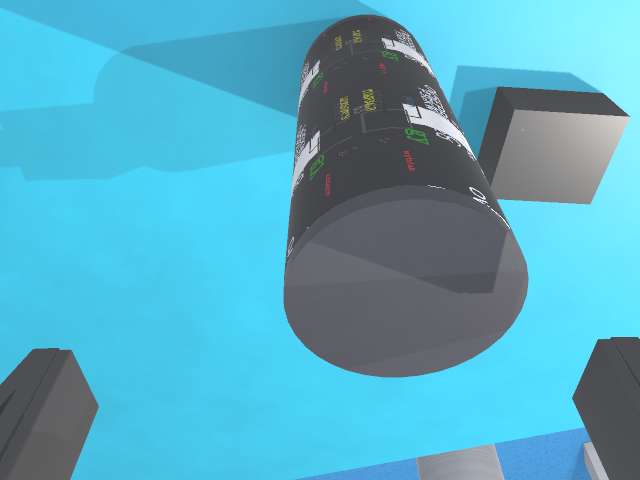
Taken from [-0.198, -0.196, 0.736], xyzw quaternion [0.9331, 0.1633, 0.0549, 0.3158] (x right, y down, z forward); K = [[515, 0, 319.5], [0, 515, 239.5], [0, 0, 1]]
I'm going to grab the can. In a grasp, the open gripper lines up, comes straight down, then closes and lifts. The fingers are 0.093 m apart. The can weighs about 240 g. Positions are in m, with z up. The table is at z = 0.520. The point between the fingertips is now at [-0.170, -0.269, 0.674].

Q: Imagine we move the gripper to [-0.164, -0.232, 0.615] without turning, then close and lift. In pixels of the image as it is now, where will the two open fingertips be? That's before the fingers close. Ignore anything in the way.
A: [209, 93] and [597, 82]

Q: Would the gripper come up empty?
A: Yes

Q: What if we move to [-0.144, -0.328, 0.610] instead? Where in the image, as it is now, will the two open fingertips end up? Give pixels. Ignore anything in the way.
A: [210, 345] and [467, 340]

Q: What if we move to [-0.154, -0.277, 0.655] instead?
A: [181, 348] and [582, 340]
